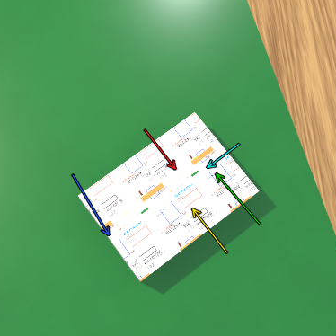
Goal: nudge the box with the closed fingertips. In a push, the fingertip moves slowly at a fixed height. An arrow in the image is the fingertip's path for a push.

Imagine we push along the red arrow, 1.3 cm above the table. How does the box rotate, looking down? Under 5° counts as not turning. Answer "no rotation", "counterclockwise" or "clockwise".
clockwise
